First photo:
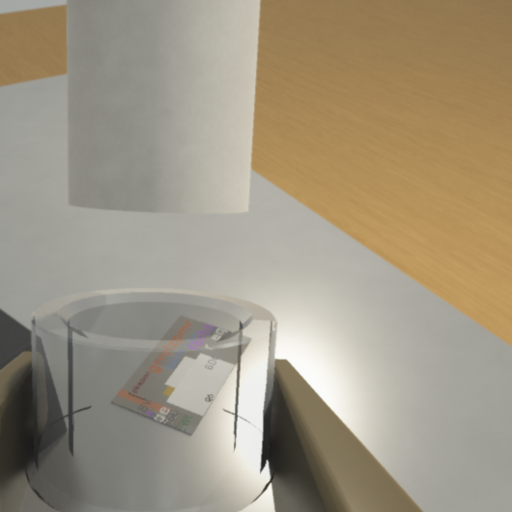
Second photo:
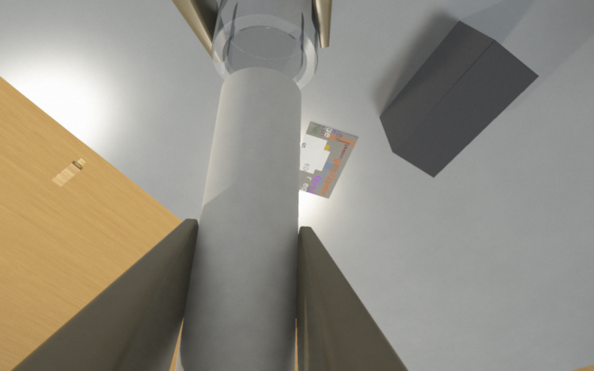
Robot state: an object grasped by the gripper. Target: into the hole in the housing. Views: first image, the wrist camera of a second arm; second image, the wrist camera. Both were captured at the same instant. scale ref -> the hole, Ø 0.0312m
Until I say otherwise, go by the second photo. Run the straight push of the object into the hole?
Yes. It's lined up and straight, so slide it straight in.

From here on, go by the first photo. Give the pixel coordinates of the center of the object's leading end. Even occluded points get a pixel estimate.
(159, 206)

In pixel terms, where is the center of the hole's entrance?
(156, 312)

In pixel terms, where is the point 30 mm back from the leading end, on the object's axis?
(164, 20)

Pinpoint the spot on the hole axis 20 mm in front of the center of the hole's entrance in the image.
(159, 200)

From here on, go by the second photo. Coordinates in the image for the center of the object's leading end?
(261, 97)

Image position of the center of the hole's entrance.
(265, 62)

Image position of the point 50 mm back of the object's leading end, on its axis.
(250, 217)

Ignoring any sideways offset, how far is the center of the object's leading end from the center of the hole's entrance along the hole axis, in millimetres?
18.9 mm

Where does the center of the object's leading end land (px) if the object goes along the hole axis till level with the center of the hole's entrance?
(265, 62)

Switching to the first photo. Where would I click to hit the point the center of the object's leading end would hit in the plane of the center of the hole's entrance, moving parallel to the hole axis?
(156, 312)
